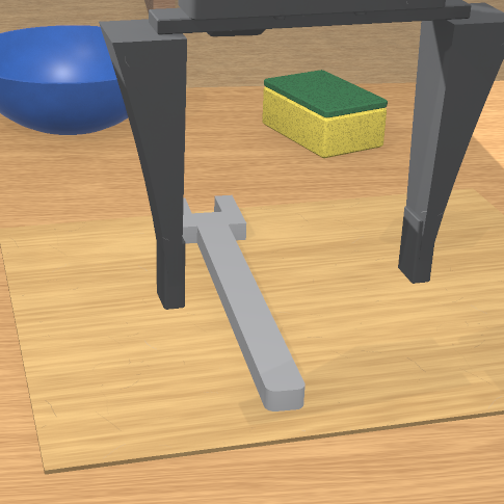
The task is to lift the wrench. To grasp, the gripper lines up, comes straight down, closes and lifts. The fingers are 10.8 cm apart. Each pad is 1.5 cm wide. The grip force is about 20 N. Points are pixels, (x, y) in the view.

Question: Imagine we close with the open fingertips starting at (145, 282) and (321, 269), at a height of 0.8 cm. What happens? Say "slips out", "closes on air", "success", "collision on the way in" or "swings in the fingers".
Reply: success
